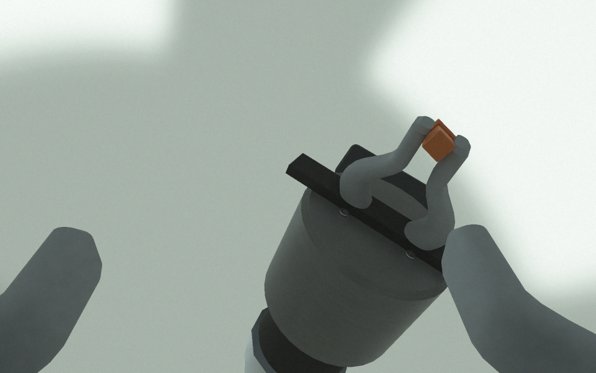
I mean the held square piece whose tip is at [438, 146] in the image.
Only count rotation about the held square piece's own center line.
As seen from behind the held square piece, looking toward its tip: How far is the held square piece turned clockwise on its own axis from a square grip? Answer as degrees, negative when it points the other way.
-16
